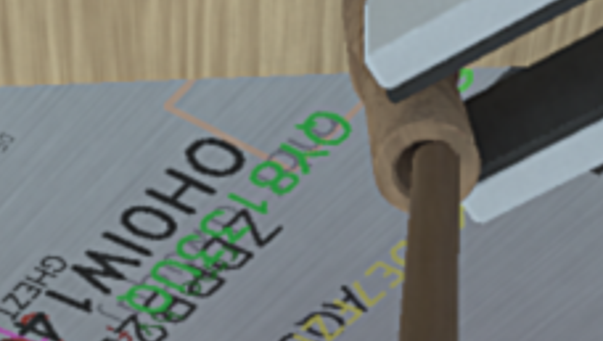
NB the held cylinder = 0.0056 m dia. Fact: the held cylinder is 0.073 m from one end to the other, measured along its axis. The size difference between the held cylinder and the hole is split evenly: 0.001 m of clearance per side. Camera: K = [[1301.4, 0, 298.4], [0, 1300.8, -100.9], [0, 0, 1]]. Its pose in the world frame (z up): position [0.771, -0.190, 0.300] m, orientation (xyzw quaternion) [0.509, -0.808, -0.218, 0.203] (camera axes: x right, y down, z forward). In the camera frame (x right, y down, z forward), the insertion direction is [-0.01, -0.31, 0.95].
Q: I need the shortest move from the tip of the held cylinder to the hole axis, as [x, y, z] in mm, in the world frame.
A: [-1.8, 1.6, 0.6]

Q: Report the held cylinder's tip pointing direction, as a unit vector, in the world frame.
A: [-0.40, -0.06, -0.91]

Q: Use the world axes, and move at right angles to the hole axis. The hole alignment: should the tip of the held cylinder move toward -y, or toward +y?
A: +y

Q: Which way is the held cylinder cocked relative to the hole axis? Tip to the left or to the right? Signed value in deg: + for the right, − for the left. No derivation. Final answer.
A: 7

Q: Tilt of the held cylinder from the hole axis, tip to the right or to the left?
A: Right

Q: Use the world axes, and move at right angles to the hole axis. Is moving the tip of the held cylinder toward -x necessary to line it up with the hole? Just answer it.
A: Yes

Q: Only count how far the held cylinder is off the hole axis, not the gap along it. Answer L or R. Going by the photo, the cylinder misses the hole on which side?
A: R

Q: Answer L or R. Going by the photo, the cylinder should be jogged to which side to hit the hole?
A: L

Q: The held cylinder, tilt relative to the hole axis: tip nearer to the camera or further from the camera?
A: Further

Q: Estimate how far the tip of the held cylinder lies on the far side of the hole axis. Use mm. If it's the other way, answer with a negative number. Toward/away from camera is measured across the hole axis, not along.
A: -2.2

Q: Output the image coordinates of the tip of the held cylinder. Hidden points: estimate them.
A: x=436, y=163

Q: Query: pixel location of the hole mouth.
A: x=427, y=170

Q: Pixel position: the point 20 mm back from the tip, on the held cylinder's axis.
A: x=432, y=246

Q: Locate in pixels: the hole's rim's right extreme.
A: x=457, y=164

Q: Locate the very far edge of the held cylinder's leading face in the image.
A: x=440, y=185

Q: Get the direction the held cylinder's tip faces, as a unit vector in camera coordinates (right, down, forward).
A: [0.12, -0.24, 0.96]

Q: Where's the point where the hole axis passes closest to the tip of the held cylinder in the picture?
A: x=429, y=181

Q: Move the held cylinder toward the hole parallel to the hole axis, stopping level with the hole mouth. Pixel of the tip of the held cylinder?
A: x=433, y=152
